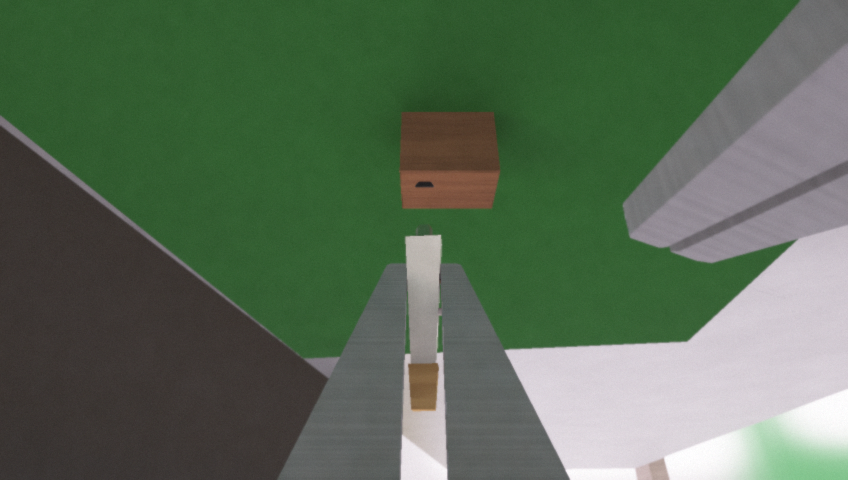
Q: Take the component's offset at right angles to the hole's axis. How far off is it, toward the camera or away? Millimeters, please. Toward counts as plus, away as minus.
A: +4.0 mm

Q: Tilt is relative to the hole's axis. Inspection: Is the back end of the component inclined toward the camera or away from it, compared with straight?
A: The back end is inclined 5° away from the camera.
